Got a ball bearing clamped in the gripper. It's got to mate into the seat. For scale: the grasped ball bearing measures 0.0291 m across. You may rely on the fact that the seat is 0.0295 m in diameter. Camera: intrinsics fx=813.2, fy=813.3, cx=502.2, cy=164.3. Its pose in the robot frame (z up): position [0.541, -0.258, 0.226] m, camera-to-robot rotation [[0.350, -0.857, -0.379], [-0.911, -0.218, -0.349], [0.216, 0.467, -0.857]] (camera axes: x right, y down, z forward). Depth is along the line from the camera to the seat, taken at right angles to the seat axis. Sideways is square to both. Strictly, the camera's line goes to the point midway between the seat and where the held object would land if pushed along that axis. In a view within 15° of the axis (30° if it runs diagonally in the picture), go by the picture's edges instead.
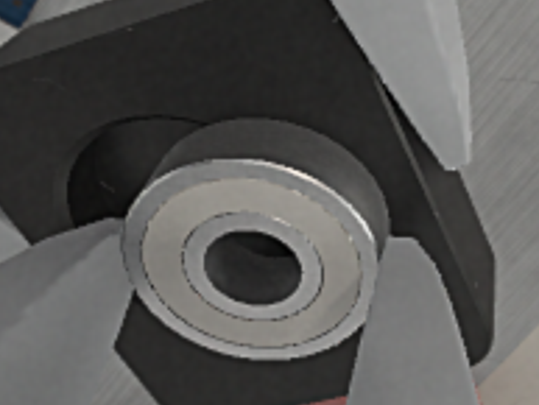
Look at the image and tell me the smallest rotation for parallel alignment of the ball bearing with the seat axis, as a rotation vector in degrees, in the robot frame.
[-1, -1, 0]
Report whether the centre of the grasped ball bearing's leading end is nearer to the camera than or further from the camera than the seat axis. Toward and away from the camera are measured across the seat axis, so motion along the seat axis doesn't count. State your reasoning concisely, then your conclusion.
Leading end at [271, 222], seat at [184, 226]
Gap along the axis ≈ 0.9 mm
Pushed straight in, it lands at [272, 217]
Its miss has a component of 43.3 px nearer to the camera
Scale that way ≈ 6.2 px/mm
Offset = 43.3 / 6.2 = 7.0 mm
=> nearer
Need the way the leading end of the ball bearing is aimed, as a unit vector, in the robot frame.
[0.13, -0.17, -0.98]
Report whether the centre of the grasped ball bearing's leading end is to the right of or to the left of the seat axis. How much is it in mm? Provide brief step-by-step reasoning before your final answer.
Leading end at [271, 222], seat at [184, 226]
Gap along the axis ≈ 0.9 mm
Pushed straight in, it lands at [272, 217]
Its miss has a component of 75.5 px to the right
Scale that way ≈ 8.34 px/mm
Offset = 75.5 / 8.34 = 9.1 mm
=> 9.1 mm right
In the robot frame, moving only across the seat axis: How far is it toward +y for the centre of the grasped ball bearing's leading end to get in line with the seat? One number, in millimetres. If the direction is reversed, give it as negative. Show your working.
Move to the right ≈ -9.1 mm, along [-0.17, -0.97, 0.17]
Move further from the camera ≈ 7.0 mm, along [-0.97, 0.14, -0.18]
y: -9.1 × -0.97 + 7.0 × 0.14 = 9.8 mm
=> +9.8
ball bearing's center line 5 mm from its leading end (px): [261, 247]
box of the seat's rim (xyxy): [62, 124, 302, 313]
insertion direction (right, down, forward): [0.02, -0.54, 0.84]
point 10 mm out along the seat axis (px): [154, 278]
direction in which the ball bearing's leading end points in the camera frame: [-0.02, -0.53, 0.85]
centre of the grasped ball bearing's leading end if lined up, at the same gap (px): [181, 230]
